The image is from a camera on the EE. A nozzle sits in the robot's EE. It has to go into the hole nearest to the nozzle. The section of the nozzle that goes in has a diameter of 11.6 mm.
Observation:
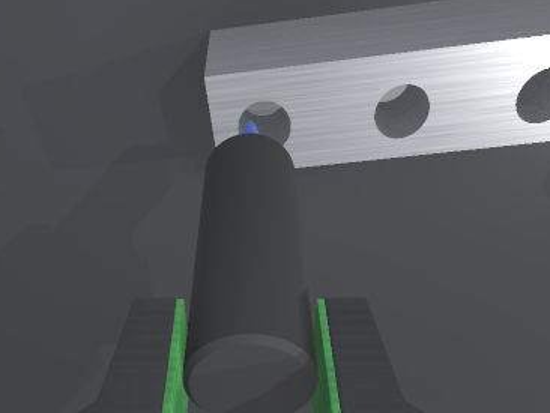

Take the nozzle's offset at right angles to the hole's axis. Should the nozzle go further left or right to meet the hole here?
right

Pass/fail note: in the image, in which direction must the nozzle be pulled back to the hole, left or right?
Right

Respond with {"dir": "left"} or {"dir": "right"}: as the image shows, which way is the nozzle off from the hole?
{"dir": "left"}

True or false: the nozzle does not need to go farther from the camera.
False

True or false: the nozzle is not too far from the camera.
True

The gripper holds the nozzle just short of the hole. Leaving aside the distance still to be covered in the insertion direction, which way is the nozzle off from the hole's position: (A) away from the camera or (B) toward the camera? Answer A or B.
B
